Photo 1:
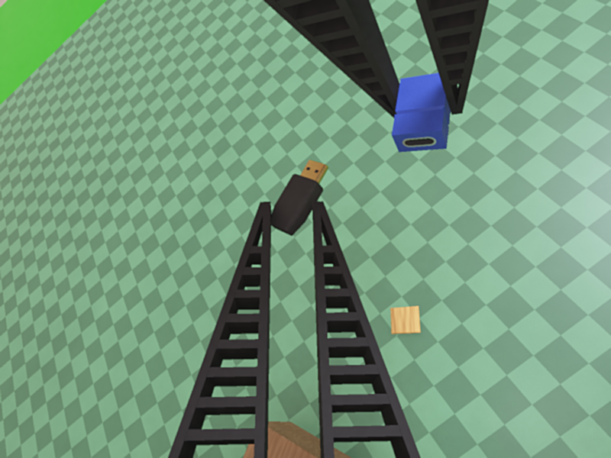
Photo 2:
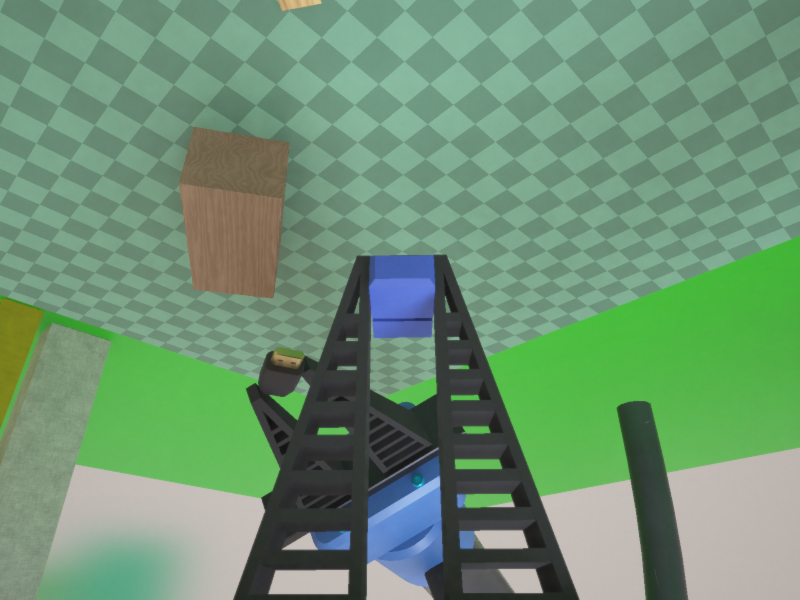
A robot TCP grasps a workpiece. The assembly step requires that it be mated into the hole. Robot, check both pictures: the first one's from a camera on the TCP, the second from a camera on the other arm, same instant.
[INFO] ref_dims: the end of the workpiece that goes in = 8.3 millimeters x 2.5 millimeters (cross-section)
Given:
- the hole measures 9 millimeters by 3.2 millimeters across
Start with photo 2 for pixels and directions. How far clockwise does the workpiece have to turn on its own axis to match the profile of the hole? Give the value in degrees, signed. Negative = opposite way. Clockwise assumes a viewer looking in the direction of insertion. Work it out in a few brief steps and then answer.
Across its tip, its midline runs from (275,349) to (304,355)
Matched to the hole, that would run from (274,350) to (304,355)
So it's rolled about 2° counterclockwise
So: 2

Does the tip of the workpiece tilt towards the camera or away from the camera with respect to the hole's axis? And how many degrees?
6° towards

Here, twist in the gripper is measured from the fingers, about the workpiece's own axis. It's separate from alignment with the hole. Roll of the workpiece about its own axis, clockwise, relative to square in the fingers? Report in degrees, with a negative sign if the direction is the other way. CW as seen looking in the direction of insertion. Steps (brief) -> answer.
Across its tip, its midline runs from (275,349) to (304,355)
Square in the fingers, that would run from (276,357) to (303,347)
So it's rolled about 34° counterclockwise
So: -34
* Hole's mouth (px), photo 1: (419,142)
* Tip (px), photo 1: (319,163)
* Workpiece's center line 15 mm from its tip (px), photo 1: (296,202)
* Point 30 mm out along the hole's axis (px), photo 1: (407,229)
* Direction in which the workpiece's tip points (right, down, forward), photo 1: [0.49, -0.86, 0.15]
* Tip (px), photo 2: (289,352)
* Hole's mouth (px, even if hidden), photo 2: (402,322)
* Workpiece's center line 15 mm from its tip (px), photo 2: (280,374)
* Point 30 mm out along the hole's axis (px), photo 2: (403,374)
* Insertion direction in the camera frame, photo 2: [-0.01, -0.57, -0.82]
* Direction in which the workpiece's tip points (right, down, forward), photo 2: [0.34, -0.51, -0.79]
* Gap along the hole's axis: 8.3 mm
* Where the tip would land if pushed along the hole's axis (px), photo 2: (284,337)
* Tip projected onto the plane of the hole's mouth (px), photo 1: (323,142)
